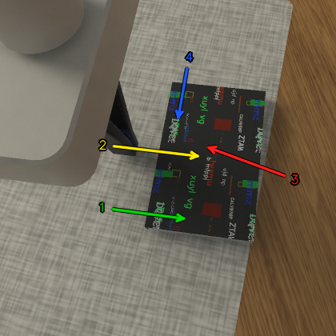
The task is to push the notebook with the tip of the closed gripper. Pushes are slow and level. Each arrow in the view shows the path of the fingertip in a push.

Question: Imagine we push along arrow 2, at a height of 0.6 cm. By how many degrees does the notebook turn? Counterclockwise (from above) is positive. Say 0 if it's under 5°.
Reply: 0
